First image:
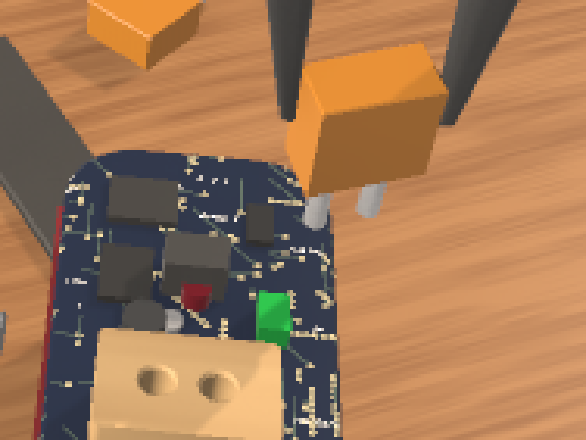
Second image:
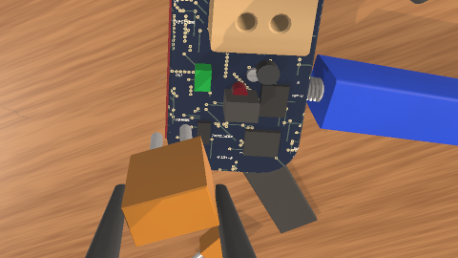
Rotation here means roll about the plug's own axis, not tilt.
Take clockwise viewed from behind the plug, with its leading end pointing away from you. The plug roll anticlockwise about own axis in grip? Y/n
yes

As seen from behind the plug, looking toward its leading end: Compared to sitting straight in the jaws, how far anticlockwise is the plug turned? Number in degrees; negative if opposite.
17

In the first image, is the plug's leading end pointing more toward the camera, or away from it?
away

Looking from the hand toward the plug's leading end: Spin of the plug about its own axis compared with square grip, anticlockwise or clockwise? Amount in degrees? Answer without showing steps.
17° anticlockwise
